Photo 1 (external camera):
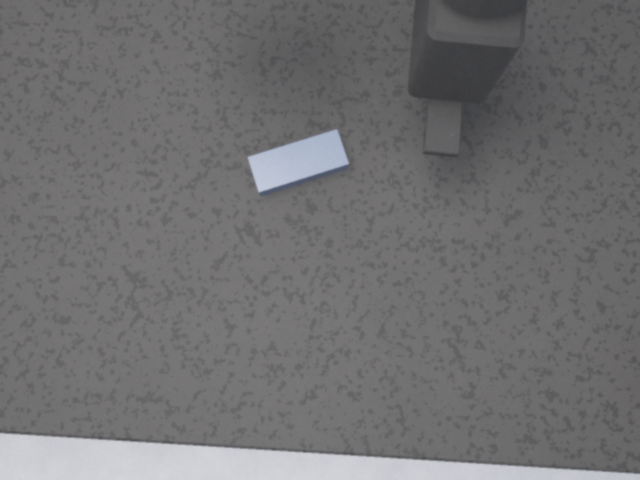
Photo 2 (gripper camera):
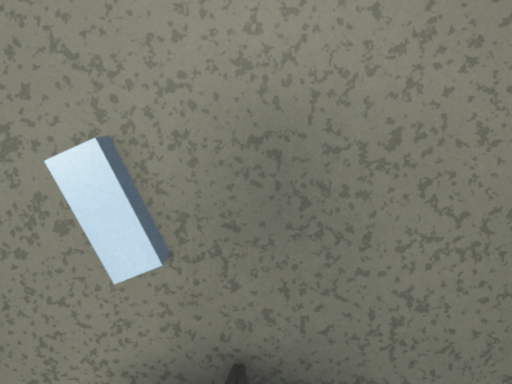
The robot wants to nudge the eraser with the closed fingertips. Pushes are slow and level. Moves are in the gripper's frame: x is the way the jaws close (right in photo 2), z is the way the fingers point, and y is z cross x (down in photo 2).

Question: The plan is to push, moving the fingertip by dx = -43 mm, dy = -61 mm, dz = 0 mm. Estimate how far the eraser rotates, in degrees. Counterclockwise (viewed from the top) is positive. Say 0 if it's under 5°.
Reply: 0
